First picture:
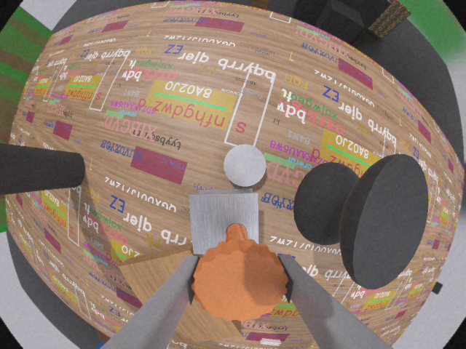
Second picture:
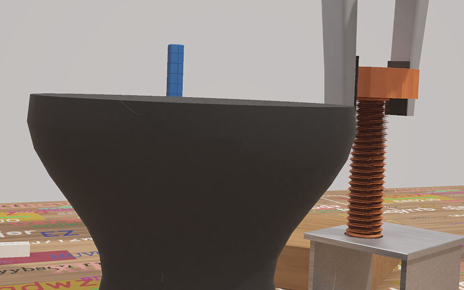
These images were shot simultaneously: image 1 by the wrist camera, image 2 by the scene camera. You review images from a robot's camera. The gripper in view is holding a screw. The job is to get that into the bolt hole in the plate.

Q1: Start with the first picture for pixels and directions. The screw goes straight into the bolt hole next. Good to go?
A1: Yes. It's lined up and straight, so slide it straight in.
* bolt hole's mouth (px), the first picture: (236, 233)
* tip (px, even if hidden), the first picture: (236, 232)
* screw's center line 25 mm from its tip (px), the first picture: (237, 243)
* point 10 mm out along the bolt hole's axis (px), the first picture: (236, 236)
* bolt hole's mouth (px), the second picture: (363, 234)
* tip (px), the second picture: (363, 234)
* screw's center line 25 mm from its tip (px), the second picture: (366, 188)
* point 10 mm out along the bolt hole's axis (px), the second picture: (364, 216)
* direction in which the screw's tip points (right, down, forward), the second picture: [-0.04, 1.00, 0.08]
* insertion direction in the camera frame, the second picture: [-0.04, 1.00, 0.08]
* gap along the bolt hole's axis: 0 mm
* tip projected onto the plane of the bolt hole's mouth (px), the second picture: (363, 234)
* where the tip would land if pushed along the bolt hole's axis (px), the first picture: (236, 232)
